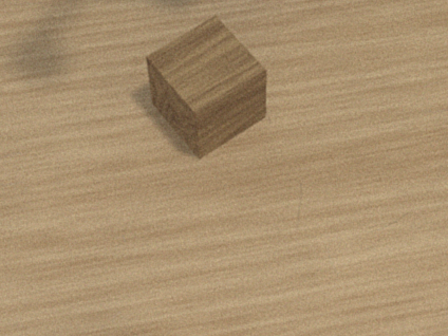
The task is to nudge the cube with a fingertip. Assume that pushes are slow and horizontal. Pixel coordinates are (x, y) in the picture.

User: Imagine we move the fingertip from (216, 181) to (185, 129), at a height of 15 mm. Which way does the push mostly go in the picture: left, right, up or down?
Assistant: up

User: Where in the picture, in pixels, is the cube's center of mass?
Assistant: (207, 87)

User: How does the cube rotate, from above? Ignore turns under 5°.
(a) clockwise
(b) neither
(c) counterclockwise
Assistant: a
